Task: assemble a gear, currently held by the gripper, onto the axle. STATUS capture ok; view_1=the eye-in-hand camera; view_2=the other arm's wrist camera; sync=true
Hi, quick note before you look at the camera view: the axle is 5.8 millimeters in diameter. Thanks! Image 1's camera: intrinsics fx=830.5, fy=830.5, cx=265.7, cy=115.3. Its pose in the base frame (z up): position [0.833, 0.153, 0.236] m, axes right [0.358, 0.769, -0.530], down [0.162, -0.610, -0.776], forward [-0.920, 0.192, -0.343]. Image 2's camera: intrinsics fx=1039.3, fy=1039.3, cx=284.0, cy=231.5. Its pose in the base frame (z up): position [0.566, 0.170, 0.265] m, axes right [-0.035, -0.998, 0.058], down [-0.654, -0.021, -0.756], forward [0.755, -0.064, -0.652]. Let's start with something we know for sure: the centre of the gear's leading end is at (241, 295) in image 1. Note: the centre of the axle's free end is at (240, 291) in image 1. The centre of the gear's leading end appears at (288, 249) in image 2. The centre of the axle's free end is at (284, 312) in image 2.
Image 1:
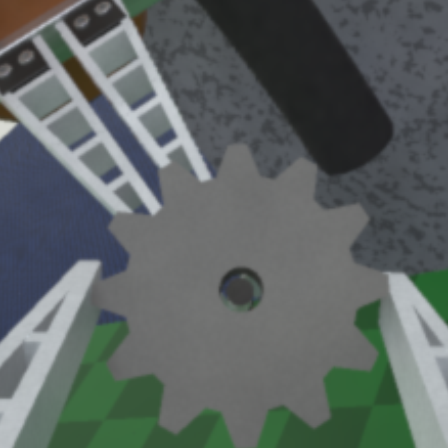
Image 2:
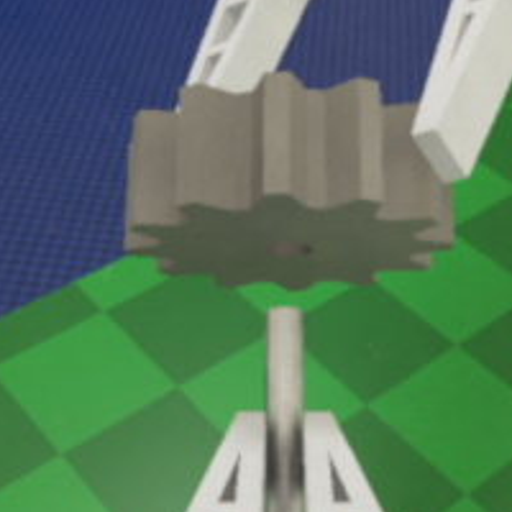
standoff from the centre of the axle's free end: 10 mm
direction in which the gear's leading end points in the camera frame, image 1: [-0.03, 0.26, 0.96]
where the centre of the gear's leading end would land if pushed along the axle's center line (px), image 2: (288, 313)
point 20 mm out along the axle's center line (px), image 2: (284, 189)
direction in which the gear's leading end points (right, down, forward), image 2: [0.00, 0.95, -0.31]
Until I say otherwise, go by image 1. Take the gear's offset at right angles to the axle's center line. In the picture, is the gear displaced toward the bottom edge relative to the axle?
Yes
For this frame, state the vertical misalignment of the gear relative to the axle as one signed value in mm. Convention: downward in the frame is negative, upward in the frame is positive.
-1 mm
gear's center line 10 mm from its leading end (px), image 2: (288, 190)
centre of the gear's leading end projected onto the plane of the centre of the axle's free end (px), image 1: (241, 297)
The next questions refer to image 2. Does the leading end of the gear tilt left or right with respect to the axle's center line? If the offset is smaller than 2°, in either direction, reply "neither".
neither
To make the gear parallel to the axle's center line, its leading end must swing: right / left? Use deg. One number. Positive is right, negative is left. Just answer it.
0
